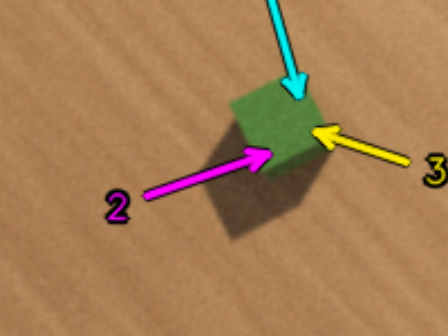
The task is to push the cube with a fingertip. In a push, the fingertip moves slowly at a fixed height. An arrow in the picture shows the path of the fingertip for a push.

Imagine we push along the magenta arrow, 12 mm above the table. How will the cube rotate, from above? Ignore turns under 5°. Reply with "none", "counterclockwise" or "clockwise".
counterclockwise
